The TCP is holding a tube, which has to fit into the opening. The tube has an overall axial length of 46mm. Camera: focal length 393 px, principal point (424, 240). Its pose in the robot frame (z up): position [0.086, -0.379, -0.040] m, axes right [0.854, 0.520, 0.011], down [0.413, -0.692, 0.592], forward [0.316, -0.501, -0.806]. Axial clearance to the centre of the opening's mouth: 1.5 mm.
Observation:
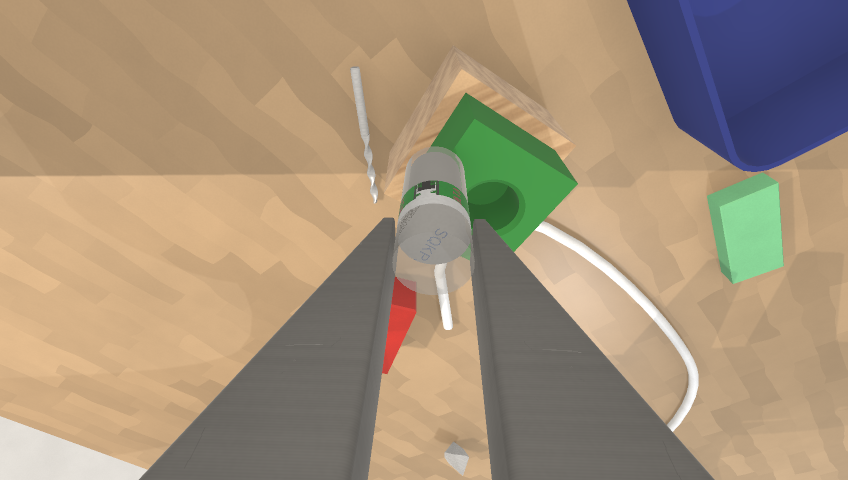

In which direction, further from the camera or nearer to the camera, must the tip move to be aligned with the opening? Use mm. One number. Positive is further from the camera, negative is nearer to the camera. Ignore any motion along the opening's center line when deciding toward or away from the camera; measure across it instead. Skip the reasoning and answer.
19
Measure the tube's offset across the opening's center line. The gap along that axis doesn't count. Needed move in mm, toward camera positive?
-19 mm
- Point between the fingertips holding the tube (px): (433, 240)
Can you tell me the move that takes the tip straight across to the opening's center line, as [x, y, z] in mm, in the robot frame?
[24.8, -2.9, 0.0]
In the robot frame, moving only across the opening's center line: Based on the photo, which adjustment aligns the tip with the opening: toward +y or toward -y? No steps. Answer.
-y
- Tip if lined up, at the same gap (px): (491, 212)
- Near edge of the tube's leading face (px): (429, 148)
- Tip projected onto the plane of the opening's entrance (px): (434, 170)
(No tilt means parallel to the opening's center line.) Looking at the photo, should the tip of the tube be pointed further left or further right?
It should be pointed further left.
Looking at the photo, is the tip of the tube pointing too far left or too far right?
It's pointing too far right.
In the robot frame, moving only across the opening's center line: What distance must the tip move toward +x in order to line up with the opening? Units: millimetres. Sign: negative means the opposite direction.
25
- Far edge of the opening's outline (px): (494, 233)
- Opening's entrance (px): (490, 210)
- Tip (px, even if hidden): (434, 172)
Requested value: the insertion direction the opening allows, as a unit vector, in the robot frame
[0.00, 0.00, -1.00]
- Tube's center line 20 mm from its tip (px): (434, 205)
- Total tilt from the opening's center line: 2.4 degrees
